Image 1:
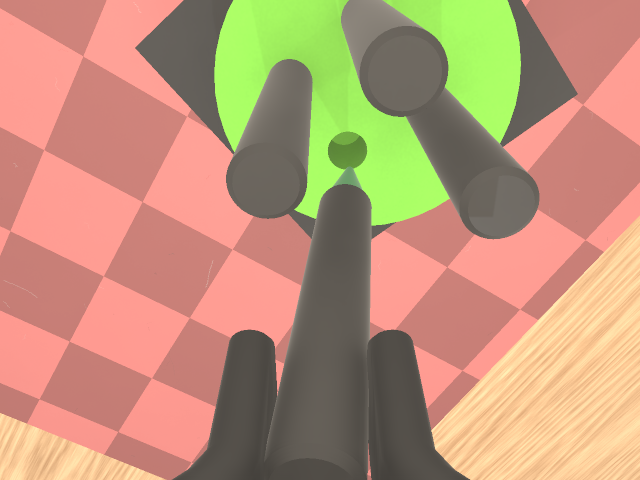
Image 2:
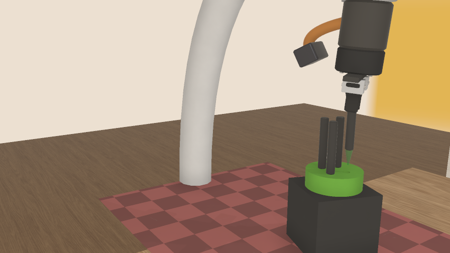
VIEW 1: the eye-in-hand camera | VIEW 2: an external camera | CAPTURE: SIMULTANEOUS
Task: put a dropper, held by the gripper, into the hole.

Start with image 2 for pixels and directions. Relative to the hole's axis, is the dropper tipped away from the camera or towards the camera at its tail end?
towards

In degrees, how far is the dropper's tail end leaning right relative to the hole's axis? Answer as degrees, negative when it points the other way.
0

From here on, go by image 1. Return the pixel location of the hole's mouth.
(347, 150)

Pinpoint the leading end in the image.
(349, 170)

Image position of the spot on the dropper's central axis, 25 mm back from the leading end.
(344, 212)

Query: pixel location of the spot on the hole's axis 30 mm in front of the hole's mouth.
(353, 193)

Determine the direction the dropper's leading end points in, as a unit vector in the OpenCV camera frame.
[0.09, -0.46, 0.88]

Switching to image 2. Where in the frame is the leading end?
(347, 164)

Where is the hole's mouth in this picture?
(346, 172)

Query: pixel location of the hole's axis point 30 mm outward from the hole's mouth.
(347, 150)

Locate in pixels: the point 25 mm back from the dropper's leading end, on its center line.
(349, 147)

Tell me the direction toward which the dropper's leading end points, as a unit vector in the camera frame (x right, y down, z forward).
[0.02, 0.95, 0.31]

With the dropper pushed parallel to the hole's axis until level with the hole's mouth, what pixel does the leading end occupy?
(347, 172)

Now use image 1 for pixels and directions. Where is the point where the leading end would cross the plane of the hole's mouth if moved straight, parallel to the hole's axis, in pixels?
(347, 156)
